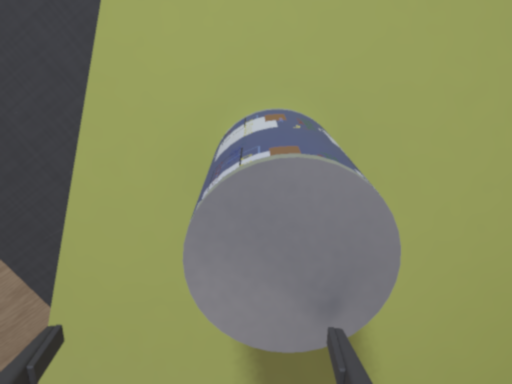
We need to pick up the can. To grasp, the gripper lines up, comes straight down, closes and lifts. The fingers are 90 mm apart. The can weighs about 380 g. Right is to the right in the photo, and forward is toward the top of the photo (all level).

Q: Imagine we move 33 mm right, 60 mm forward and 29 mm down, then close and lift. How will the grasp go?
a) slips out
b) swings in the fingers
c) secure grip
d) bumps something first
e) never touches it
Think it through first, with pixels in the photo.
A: Open fingertips: [165, 142] and [413, 145]
Their height above the table: 87 mm
Way in: clear.
The fingers overlap it by 23 mm from their tips.
They meet a corner or a slope.
That's too steep for friction to hold.
Answer: a

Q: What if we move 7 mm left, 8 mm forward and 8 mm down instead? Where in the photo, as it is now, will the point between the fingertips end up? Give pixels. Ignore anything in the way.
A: [177, 299]

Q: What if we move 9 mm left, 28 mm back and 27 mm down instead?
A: [185, 346]

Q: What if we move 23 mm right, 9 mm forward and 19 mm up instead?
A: [265, 347]

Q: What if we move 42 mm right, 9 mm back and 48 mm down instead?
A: [303, 283]

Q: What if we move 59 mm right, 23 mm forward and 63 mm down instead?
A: [337, 205]

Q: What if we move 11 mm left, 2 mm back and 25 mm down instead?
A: [175, 298]

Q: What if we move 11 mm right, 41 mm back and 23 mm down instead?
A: [231, 380]
